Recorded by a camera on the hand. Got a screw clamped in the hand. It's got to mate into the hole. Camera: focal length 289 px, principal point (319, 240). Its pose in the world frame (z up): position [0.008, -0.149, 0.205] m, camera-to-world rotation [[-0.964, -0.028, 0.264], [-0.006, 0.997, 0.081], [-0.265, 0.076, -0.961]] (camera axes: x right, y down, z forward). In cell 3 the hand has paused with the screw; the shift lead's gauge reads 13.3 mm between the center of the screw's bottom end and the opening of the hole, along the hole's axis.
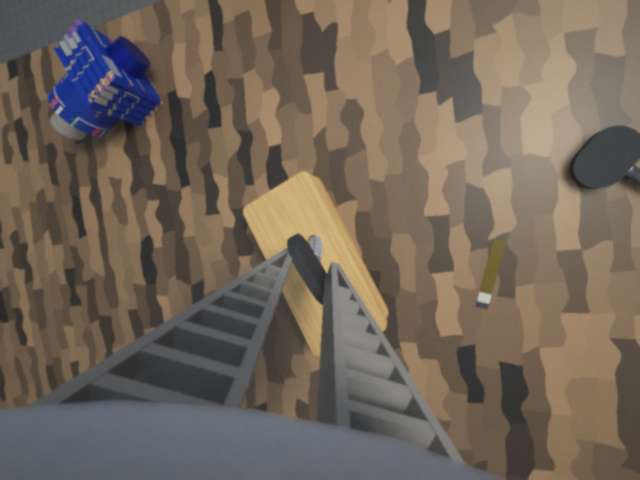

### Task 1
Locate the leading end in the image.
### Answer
(316, 242)
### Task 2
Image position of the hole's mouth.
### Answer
(313, 241)
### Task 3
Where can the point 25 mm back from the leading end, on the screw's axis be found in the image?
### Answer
(313, 256)
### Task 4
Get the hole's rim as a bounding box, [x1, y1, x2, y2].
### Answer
[307, 235, 320, 248]
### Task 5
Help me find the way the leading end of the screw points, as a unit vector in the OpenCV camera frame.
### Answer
[0.03, -0.29, 0.96]
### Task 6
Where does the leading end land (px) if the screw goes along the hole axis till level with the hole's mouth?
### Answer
(321, 240)
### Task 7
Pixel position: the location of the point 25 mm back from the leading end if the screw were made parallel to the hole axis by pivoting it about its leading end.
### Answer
(302, 246)
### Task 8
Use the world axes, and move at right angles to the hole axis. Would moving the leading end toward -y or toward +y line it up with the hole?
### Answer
+y
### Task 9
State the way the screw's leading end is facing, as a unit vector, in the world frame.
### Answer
[0.23, -0.21, -0.95]
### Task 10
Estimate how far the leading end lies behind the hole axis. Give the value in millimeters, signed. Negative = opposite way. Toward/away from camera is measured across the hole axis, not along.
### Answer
-6
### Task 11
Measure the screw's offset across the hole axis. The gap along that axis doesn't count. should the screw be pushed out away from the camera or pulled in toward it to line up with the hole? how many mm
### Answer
pushed out away from the camera, 6 mm
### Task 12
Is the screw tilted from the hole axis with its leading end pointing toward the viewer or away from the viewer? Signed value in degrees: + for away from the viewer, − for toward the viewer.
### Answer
+9
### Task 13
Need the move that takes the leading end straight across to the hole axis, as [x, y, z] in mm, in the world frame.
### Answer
[5.5, 1.1, 0.0]
